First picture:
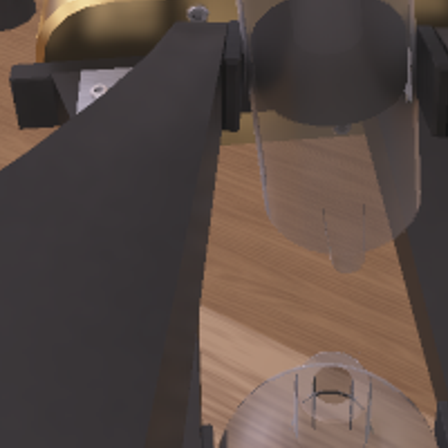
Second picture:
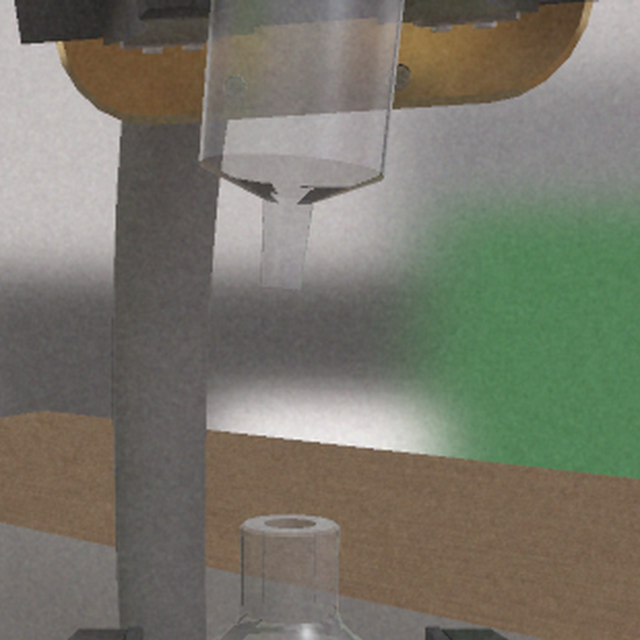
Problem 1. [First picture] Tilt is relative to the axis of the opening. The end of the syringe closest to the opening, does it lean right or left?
It leans right.
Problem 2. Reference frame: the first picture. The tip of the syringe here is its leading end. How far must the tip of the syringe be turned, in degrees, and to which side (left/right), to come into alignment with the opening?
5 degrees, left
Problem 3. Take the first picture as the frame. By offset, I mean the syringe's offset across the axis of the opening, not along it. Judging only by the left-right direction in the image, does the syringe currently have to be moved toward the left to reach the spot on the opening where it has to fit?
Yes
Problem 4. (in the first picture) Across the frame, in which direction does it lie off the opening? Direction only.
right
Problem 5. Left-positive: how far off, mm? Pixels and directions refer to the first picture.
-1 mm
